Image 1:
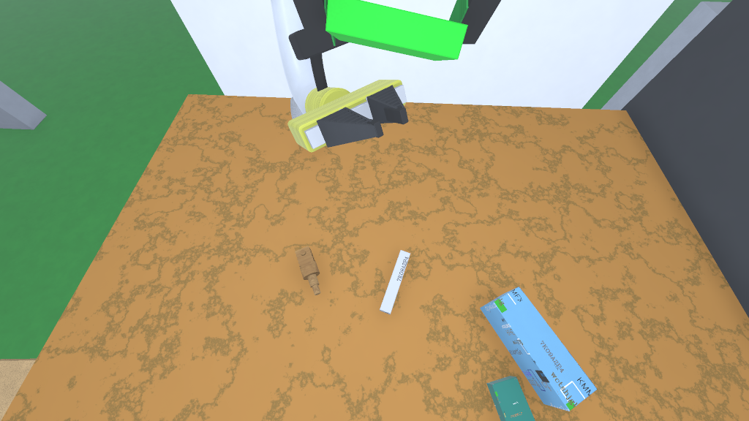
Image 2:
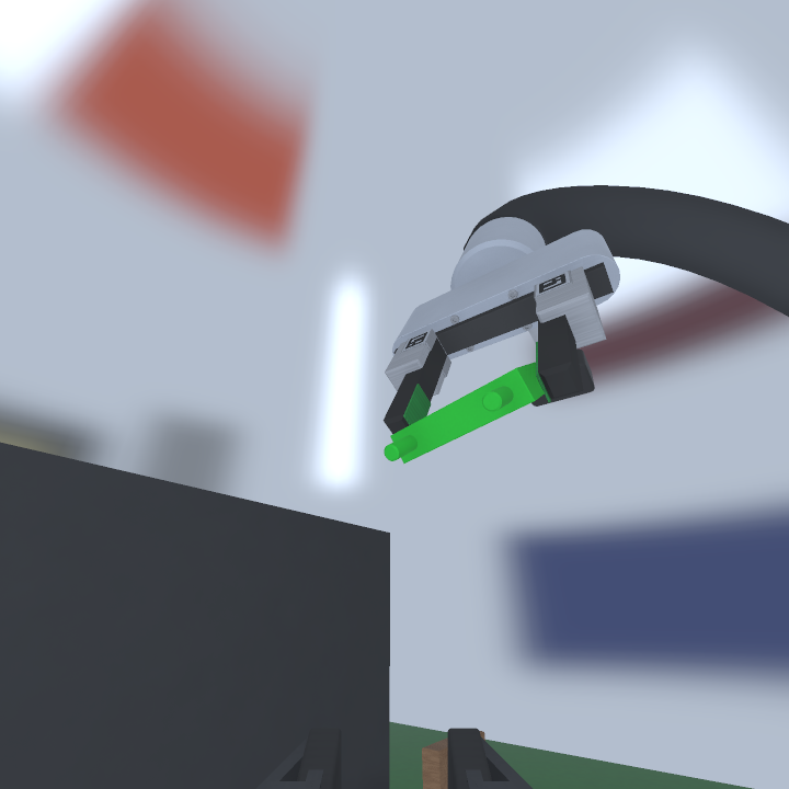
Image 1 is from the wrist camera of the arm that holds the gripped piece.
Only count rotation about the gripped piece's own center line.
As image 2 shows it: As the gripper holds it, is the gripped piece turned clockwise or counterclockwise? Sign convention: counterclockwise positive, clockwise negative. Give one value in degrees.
10.4
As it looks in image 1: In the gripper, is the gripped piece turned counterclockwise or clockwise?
clockwise
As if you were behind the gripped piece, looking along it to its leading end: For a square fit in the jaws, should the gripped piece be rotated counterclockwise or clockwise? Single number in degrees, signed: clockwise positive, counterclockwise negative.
-10.4
